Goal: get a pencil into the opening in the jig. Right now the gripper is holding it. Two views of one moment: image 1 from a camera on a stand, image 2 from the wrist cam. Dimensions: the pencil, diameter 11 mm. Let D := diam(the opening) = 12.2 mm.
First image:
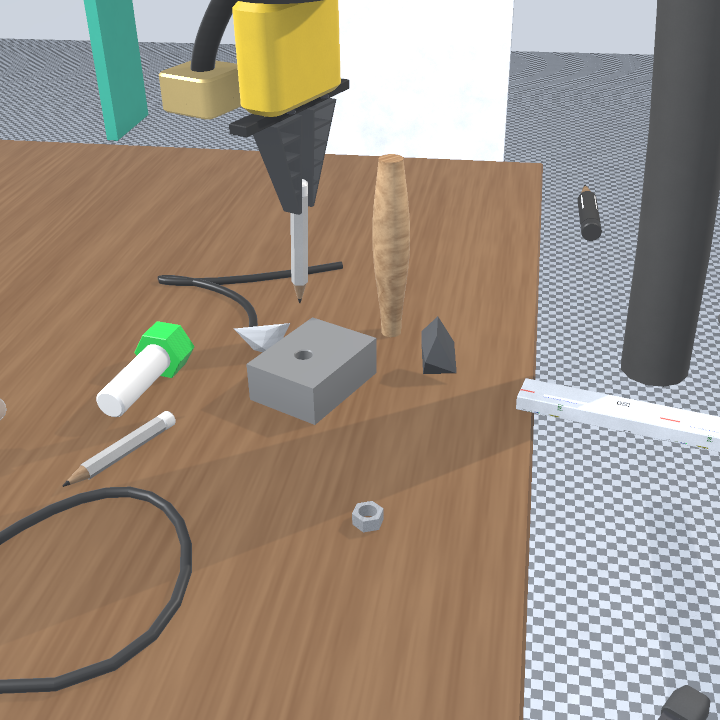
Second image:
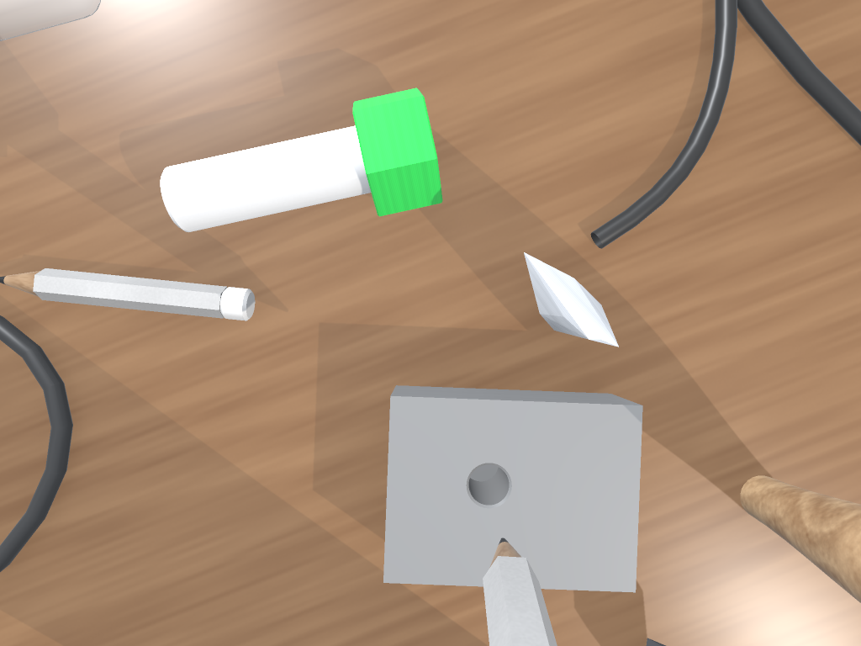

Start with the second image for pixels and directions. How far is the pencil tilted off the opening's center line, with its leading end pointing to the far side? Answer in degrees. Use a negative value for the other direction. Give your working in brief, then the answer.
If it were straight, the pencil would be seen about 22° from end-on
It's seen about 26° from end-on
Its back end leans 26 - 22 = 4° to the far side, so its leading end points to the near side
Answer: -4

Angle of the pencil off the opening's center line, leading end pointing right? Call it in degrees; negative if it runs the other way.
4
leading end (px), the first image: [299, 302]
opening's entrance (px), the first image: [303, 354]
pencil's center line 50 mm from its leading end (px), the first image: [299, 236]
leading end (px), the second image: [503, 540]
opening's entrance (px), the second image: [489, 485]
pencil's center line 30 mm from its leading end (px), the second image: [519, 622]
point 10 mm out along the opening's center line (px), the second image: [493, 495]
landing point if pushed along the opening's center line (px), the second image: [484, 486]
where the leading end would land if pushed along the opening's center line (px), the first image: [303, 355]
